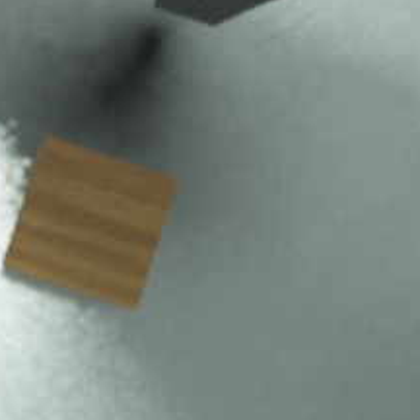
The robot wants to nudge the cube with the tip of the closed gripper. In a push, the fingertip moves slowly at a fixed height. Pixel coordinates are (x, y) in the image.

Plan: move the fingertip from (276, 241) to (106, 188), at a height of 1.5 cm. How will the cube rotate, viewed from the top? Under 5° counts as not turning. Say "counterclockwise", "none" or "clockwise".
counterclockwise
